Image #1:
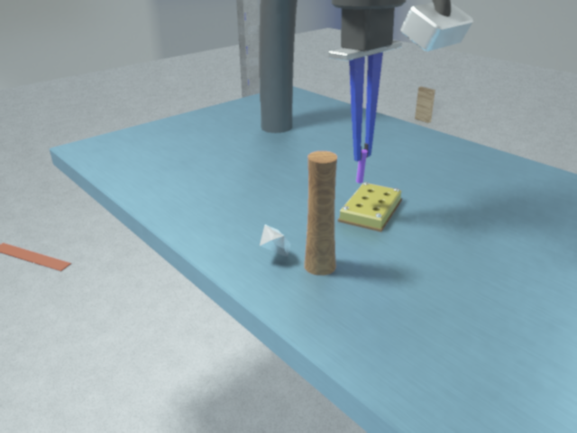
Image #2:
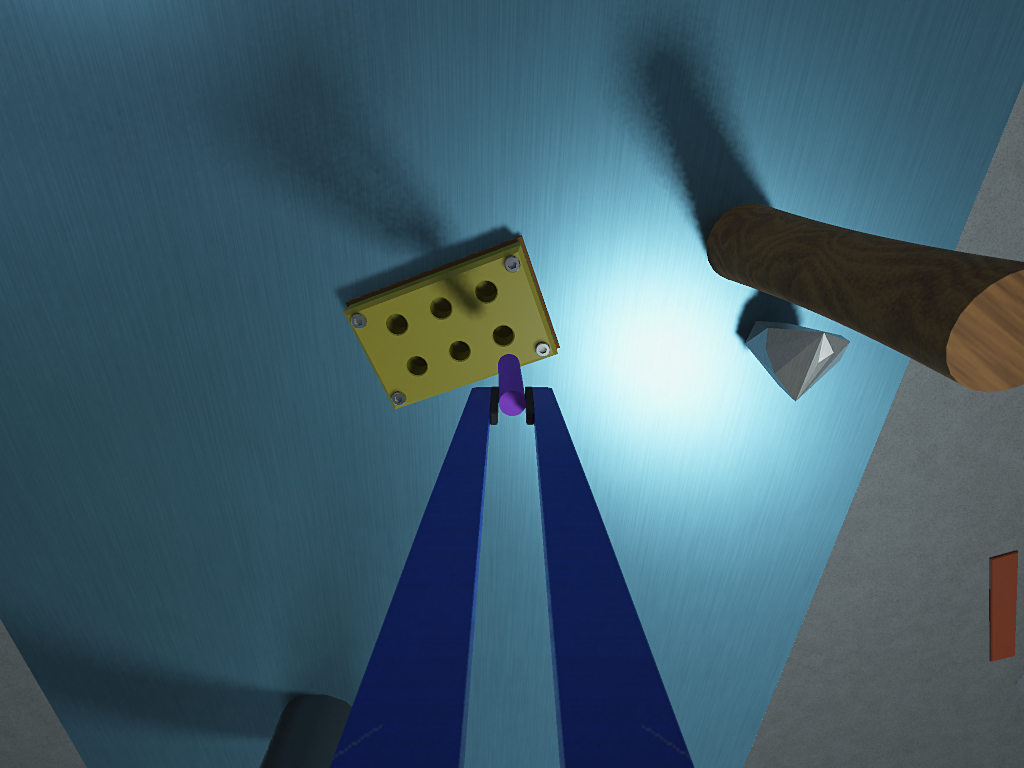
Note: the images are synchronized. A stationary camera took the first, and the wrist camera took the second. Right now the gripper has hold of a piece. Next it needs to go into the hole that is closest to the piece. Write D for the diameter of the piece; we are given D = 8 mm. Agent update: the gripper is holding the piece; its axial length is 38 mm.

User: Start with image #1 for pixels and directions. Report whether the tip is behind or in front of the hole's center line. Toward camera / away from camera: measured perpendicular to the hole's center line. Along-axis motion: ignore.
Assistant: in front
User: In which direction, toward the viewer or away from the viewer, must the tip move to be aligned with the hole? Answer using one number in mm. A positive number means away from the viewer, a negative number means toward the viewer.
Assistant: 1.6
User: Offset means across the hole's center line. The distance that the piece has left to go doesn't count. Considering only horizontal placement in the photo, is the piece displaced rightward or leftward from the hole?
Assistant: It's displaced leftward.
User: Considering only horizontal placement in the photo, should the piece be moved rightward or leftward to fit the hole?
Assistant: It should be moved rightward.
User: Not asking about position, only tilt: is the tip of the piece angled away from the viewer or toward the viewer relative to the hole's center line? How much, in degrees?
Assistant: away, 4°
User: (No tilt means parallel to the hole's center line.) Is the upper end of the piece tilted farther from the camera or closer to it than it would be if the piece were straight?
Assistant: closer
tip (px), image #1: (359, 181)
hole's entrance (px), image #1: (359, 205)
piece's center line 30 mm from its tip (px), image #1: (362, 157)
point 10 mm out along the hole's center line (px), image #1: (360, 197)
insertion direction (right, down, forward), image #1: [0.01, 0.87, 0.50]
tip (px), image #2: (508, 364)
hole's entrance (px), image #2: (503, 335)
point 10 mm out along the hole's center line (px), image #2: (503, 343)
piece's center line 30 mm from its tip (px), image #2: (511, 393)
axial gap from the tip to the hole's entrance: 31.1 mm
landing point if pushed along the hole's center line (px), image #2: (508, 336)
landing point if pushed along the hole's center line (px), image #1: (358, 205)
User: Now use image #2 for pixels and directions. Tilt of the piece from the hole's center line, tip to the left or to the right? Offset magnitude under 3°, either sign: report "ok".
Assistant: ok
